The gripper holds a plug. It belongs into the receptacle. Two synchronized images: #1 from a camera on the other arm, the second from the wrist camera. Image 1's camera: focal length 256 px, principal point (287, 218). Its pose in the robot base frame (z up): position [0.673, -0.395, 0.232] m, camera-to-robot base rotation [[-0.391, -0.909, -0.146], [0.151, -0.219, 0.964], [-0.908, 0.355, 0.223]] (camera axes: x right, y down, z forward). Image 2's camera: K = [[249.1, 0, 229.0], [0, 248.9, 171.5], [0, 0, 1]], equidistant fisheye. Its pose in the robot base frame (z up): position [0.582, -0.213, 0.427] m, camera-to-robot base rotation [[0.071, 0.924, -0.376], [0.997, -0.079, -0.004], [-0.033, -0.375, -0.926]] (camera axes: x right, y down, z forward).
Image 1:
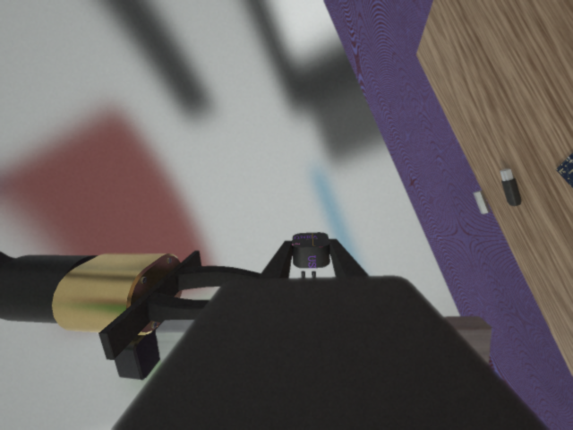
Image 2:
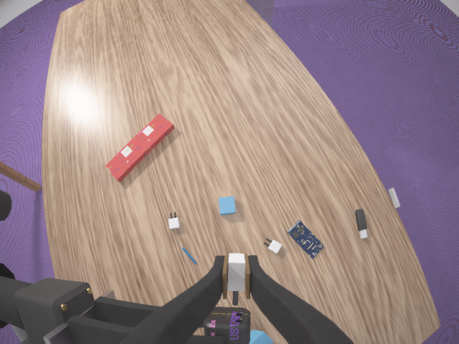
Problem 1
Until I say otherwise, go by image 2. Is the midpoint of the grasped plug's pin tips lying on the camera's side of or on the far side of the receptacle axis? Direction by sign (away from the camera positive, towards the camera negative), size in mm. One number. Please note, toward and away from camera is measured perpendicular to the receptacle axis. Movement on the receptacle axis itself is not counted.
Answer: -0.6
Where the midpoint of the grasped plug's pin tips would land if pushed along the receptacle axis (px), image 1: (307, 257)

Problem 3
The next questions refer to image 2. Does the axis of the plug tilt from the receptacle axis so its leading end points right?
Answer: No
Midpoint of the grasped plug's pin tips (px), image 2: (235, 301)

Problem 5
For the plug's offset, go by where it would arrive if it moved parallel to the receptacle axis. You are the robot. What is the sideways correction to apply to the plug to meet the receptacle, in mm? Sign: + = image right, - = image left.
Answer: +2.4 mm

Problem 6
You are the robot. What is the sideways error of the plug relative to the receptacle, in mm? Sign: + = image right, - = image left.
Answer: -2.4 mm
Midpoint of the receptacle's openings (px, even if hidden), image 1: (308, 256)
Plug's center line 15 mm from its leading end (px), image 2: (236, 278)
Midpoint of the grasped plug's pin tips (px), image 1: (308, 271)
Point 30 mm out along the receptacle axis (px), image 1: (310, 291)
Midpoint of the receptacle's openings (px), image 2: (239, 317)
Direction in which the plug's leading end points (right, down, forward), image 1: [-0.07, -0.95, -0.31]
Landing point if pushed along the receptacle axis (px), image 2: (235, 317)
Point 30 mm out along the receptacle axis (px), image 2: (239, 273)

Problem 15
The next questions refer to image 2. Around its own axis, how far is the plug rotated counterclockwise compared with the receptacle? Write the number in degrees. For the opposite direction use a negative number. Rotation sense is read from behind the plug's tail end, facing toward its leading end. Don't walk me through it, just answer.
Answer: 3

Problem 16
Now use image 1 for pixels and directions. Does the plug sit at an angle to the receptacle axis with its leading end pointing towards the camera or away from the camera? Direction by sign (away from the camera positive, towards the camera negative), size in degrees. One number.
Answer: -2
